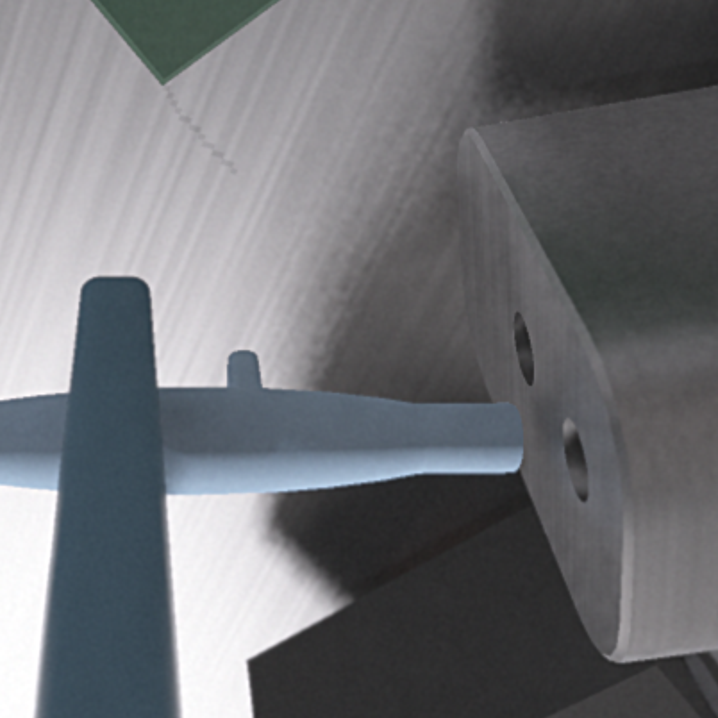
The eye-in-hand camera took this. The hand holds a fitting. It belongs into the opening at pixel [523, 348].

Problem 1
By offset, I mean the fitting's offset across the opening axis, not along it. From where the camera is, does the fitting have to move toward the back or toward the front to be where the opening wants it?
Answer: front
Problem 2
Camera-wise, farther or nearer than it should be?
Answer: Farther
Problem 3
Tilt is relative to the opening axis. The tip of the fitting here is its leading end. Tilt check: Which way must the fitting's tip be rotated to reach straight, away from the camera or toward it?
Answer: The tip must be rotated 6° toward the camera.
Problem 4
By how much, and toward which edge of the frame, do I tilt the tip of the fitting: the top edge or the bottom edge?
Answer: 8° toward the top edge
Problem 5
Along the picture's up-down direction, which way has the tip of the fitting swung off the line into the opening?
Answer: Downward
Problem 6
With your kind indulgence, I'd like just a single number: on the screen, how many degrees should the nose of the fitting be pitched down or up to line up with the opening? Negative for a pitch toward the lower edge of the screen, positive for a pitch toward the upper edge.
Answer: +8°
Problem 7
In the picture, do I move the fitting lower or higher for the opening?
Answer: Move it higher in the picture.
